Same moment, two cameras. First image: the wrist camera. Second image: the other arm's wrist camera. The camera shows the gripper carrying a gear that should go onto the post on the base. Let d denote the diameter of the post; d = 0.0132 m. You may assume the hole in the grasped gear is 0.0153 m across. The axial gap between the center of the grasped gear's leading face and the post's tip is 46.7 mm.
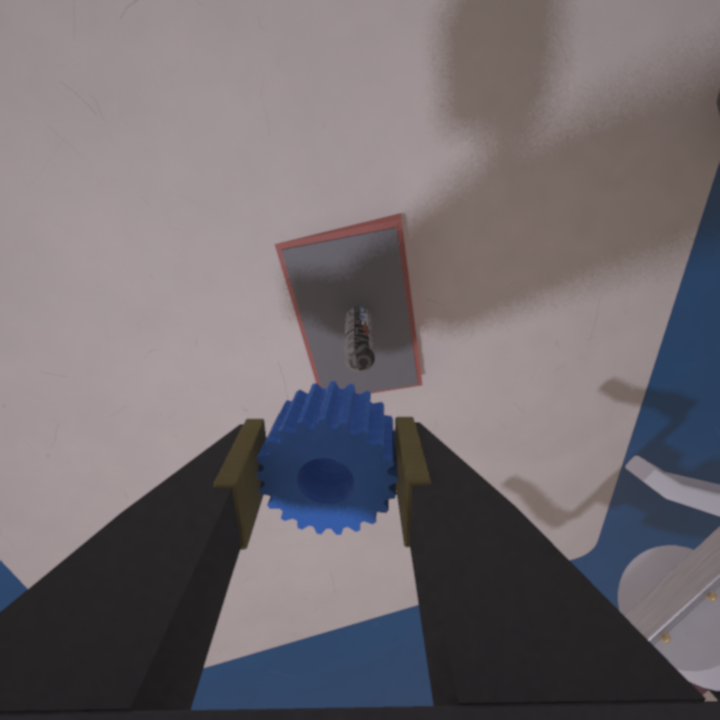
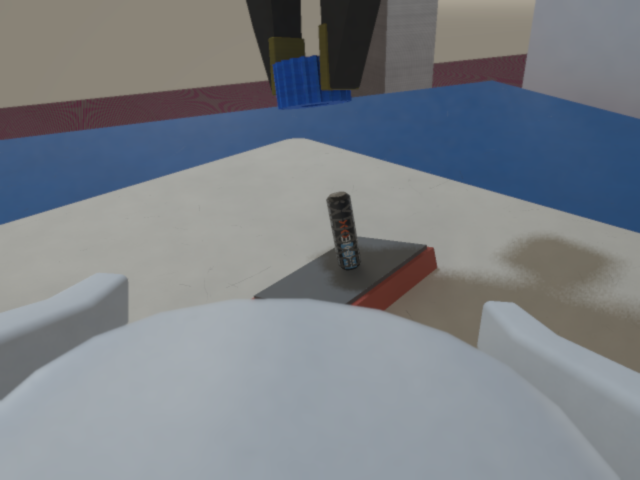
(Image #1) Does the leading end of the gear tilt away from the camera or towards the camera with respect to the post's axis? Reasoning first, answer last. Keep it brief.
Leading end at (335, 435)
20 mm back along its center line: (326, 477)
If it were straight, that would be at (332, 485)
The difference has a component of 7.3 px towards the camera
At about 2.54 px/mm, that's 7.3 / 2.54 = 2.9 mm
Its rear end leans asin(2.9 / 20) = 8° that way, so its leading end points away from the camera
=> away

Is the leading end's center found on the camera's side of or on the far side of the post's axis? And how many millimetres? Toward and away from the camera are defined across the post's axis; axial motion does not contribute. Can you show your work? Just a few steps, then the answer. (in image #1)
Image #1: leading end at (335, 435), post at (359, 361)
Image #2: leading end at (314, 105), post at (337, 194)
Let g be the gap along the axis, d the offset away from image #1's camera, and s the offset to the right in image #1
s ≈ -8.1 mm
In image #1 it looks 23.2 mm out along the axis: 0.53 g + 0.85 d + 0.04 s = 23.2
In image #2 it looks 47.0 mm out along the axis: 0.97 g - 0.15 d - 0.21 s = 47.0
Solving: g = 46.5 mm, d = -1.3 mm
=> 1.3 mm to the camera's side

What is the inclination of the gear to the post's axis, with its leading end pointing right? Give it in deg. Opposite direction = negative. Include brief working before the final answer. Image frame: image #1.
Leading end at (335, 435)
20 mm back along its center line: (326, 477)
If it were straight, that would be at (332, 485)
The difference has a component of 6.0 px left
At about 3.7 px/mm, that's 6.0 / 3.7 = 1.6 mm
Its rear end leans asin(1.6 / 20) = 5° that way, so its leading end points right
=> +5
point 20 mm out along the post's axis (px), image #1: (360, 389)
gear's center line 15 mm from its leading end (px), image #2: (311, 74)
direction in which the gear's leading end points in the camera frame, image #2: [0.11, 0.97, 0.20]
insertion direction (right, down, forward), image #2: [0.18, 0.92, 0.34]
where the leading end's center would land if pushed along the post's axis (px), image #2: (330, 191)
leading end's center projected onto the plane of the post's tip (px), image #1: (340, 357)

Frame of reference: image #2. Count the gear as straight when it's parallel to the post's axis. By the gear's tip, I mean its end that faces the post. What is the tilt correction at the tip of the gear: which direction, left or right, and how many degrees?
Right, 4°

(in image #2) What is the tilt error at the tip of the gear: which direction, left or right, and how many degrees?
Left, 4°
